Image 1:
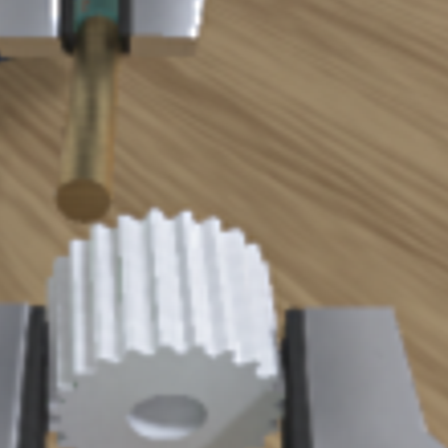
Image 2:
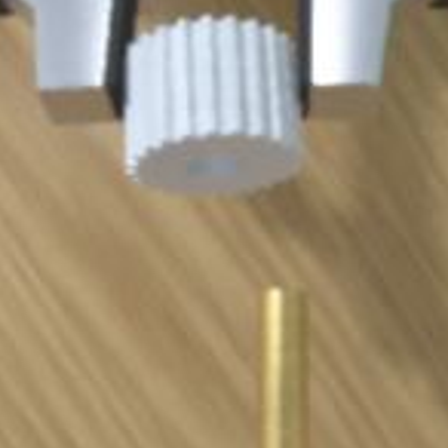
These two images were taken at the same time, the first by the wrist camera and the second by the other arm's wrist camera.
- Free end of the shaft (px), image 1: (83,200)
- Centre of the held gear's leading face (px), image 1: (157,287)
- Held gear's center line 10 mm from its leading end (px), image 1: (163,363)
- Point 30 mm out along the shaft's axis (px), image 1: (67,382)
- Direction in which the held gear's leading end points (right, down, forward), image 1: [-0.06, -0.76, 0.65]
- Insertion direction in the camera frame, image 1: [0.00, -0.64, 0.76]
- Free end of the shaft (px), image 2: (282,292)
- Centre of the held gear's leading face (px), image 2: (215,167)
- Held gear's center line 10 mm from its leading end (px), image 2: (212,100)
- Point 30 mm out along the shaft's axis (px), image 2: (283,74)
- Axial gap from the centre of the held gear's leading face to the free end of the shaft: 16.7 mm
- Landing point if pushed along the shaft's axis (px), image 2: (215,291)
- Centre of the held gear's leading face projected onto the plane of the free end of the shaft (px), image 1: (158,194)
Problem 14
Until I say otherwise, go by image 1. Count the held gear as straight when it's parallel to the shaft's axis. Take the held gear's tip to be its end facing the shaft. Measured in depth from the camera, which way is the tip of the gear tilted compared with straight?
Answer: Toward the camera
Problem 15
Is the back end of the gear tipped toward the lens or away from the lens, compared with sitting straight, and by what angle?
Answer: Away from the lens, 9.1°
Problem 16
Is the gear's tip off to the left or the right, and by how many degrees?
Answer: The left, 4.2°
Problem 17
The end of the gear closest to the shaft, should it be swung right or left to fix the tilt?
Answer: It should be swung right.
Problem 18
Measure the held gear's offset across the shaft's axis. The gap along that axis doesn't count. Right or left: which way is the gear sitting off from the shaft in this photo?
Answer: right
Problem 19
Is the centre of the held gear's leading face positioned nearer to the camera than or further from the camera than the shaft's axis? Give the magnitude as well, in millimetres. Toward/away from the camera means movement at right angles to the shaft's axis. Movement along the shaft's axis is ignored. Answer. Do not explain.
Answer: 1.5 mm nearer
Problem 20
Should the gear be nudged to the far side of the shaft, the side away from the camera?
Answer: Yes
